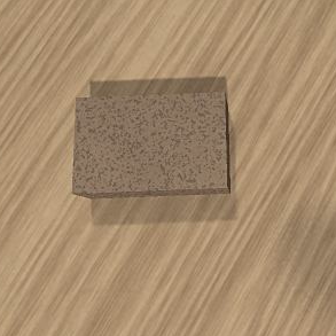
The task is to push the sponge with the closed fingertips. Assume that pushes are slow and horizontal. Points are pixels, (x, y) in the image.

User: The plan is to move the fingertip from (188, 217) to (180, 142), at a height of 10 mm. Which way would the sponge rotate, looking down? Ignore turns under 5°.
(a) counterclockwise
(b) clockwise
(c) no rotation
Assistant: a
